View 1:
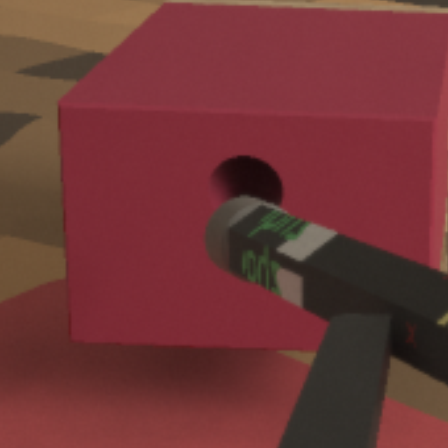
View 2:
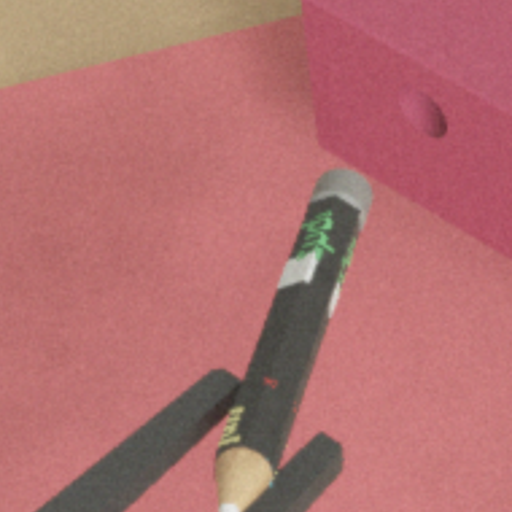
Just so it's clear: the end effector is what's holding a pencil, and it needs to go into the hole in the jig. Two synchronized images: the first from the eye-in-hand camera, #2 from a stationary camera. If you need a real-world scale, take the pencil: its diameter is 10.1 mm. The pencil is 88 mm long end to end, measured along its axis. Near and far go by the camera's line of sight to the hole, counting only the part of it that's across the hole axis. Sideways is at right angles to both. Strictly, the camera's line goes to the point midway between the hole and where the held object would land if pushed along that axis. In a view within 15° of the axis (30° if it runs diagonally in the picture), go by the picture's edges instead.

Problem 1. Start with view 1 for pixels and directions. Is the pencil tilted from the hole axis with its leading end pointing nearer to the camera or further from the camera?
further

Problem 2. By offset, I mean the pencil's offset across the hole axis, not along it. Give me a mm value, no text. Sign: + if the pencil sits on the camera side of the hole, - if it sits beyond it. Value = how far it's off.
6

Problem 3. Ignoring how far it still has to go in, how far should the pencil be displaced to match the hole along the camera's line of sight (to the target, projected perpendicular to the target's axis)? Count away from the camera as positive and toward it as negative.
+6 mm
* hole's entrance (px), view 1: [245, 190]
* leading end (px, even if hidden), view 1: [239, 234]
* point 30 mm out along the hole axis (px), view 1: [199, 281]
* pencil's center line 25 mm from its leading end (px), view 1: [311, 266]
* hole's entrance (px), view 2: [422, 111]
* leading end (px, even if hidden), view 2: [344, 189]
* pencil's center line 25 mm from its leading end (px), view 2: [313, 275]
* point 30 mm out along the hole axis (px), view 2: [307, 214]
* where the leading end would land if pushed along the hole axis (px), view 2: [439, 105]
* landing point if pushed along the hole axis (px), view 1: [273, 165]

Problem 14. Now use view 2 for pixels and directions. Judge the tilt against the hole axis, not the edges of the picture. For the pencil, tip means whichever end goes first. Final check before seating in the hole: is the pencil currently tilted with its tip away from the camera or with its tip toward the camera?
It is tilted with its tip 30° away from the camera.

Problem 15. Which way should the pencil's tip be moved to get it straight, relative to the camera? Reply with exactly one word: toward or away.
toward

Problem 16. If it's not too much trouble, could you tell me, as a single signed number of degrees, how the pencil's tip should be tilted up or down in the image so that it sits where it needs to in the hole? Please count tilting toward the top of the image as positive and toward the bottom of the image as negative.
-16°

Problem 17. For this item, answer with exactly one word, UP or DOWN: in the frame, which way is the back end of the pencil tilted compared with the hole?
DOWN
